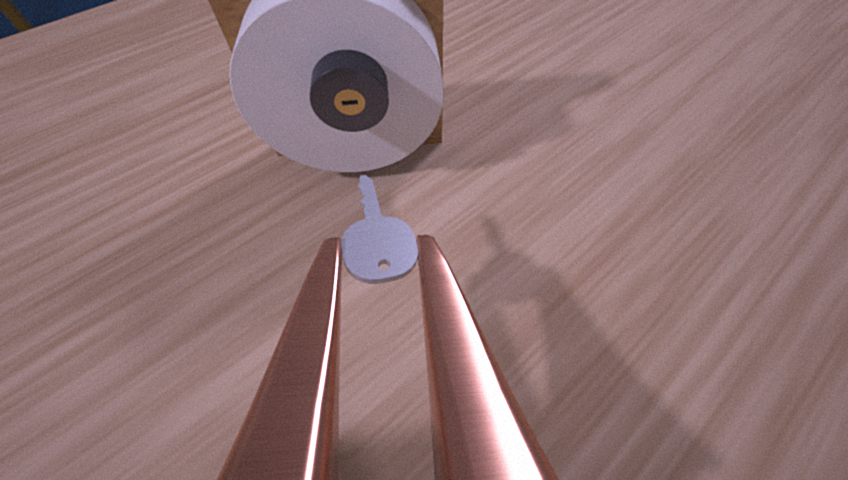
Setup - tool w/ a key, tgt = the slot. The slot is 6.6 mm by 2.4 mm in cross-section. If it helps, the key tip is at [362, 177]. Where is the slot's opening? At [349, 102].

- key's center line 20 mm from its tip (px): [372, 218]
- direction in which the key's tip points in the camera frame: [-0.26, -0.78, 0.57]
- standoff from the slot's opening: 32 mm
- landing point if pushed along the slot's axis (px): [362, 120]
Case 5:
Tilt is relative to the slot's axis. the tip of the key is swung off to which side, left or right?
left
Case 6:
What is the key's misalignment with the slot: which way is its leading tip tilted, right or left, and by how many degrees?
Left, 9 degrees
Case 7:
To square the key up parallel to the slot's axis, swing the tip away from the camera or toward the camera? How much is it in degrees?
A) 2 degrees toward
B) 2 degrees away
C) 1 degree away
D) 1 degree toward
A
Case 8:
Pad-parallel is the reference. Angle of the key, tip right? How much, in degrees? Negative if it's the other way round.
-10
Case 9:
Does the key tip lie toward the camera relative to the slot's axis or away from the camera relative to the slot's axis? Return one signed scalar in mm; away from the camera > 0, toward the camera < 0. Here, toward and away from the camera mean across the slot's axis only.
9
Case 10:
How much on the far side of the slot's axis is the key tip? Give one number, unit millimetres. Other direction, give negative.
9
